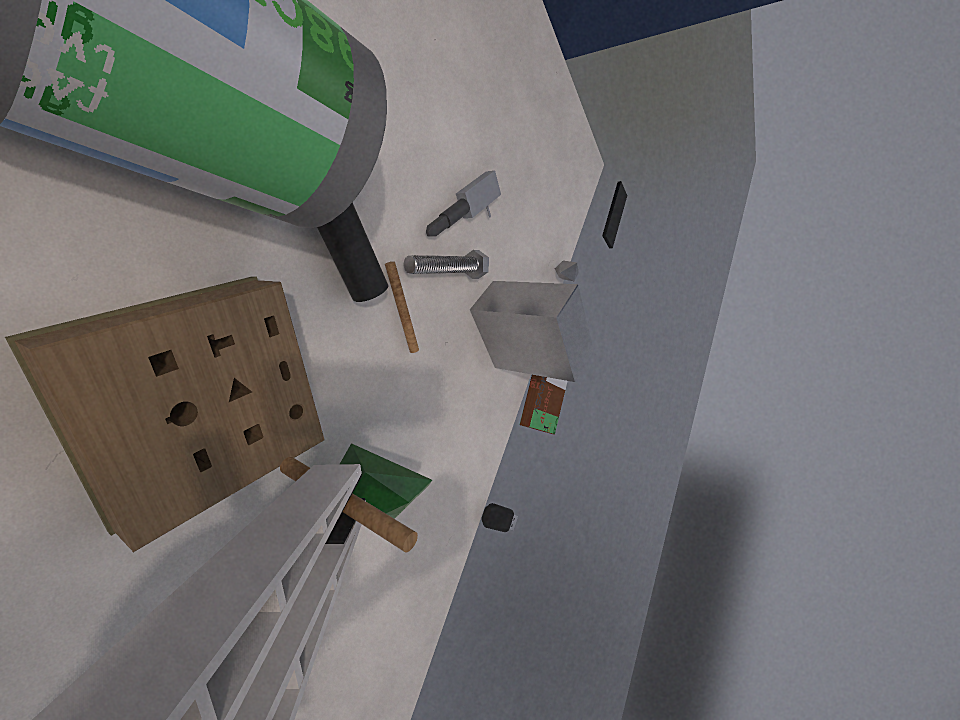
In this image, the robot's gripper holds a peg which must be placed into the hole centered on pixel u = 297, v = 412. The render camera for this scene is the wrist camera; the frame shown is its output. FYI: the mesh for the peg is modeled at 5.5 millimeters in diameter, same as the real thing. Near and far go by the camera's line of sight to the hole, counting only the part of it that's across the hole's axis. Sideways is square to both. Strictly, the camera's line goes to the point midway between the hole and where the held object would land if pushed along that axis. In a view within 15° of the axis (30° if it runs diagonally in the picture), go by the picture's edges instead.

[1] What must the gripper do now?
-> Tilt the peg's tail end 5° toward the top of the picture and 8° toward the viewer, pivoting on its tip. Move the peg 17.7 mm toward the top of the picture and 18.2 mm away from the viewer. Then slide it straight in.

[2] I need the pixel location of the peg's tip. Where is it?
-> (287, 465)

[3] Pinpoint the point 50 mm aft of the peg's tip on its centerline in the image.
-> (405, 538)

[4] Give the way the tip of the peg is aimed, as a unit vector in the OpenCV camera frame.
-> [-0.82, -0.27, 0.51]

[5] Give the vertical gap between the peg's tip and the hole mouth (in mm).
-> 34.5 mm

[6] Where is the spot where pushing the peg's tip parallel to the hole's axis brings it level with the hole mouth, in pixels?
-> (234, 439)
